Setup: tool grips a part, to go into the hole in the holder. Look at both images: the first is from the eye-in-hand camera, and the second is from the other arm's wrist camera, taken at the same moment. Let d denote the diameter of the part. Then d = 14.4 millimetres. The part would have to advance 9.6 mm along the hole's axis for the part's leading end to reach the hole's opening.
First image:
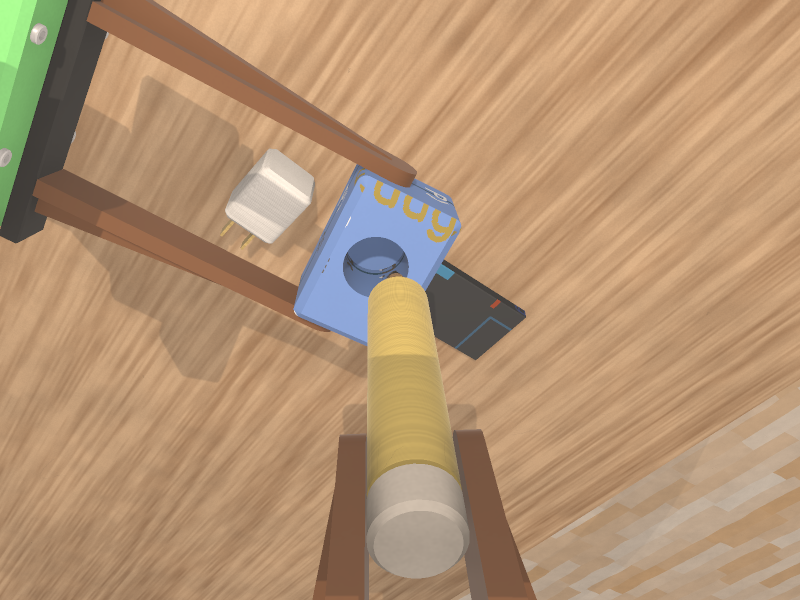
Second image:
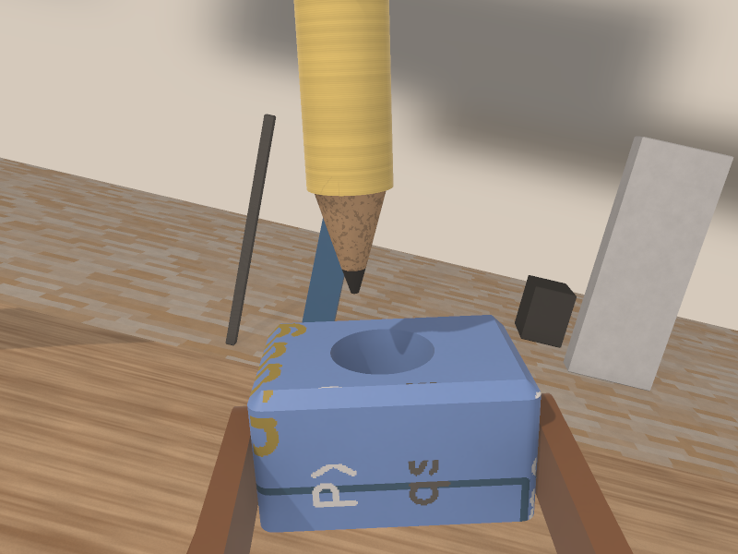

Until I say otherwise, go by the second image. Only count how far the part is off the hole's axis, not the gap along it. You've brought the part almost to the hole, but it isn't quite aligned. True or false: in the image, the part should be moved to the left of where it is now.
False
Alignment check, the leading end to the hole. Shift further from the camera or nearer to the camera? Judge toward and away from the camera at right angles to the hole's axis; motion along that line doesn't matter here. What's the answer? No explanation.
Nearer
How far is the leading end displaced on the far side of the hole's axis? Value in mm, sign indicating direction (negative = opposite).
3
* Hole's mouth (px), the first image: (375,267)
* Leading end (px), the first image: (395,273)
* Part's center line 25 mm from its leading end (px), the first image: (399,316)
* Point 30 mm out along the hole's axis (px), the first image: (376,316)
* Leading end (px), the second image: (354,292)
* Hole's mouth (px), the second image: (382,350)
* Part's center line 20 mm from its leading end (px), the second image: (349,178)
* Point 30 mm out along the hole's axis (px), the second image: (376,178)
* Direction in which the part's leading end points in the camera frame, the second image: [0.04, 0.95, 0.32]
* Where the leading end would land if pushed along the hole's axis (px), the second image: (357,342)
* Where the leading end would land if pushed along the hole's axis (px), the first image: (394,259)
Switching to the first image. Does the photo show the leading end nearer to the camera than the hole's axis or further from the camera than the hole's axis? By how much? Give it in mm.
2 mm nearer
